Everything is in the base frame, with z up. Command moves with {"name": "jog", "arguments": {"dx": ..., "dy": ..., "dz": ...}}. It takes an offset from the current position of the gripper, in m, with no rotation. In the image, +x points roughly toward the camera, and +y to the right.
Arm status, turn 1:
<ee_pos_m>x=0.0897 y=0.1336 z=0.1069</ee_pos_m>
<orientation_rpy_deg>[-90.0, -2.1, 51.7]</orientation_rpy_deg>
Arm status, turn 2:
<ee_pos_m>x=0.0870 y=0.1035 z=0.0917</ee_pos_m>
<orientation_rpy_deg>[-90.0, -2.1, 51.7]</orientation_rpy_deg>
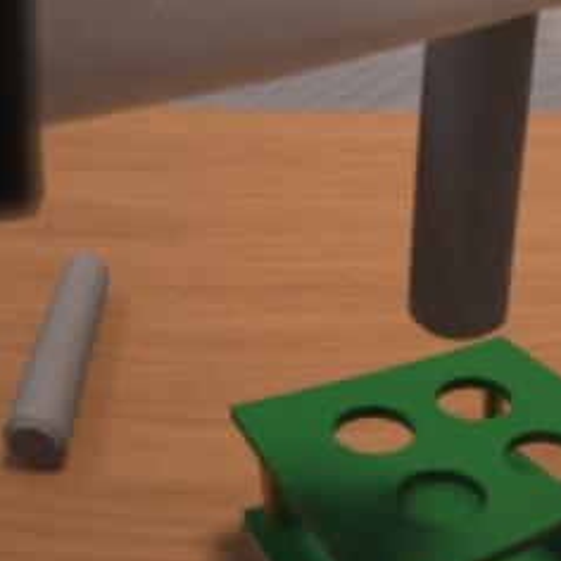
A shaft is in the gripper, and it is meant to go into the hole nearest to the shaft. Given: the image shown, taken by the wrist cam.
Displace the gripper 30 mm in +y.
{"name": "jog", "arguments": {"dx": 0.0000, "dy": 0.0300, "dz": 0.0000}}
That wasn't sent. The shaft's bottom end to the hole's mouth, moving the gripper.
{"name": "jog", "arguments": {"dx": 0.0019, "dy": -0.0014, "dz": -0.0351}}
